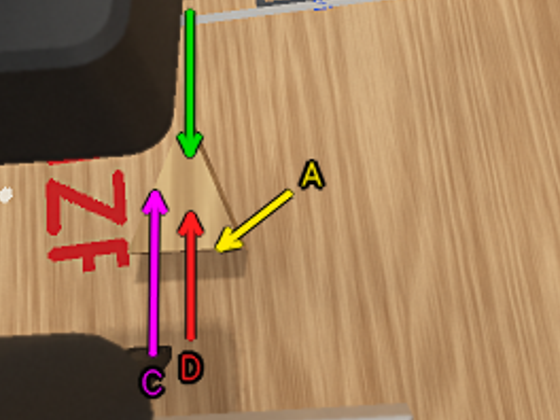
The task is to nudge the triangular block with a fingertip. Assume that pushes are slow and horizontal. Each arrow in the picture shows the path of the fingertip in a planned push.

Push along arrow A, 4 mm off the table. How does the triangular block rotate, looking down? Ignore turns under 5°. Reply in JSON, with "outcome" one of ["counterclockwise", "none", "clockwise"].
{"outcome": "clockwise"}
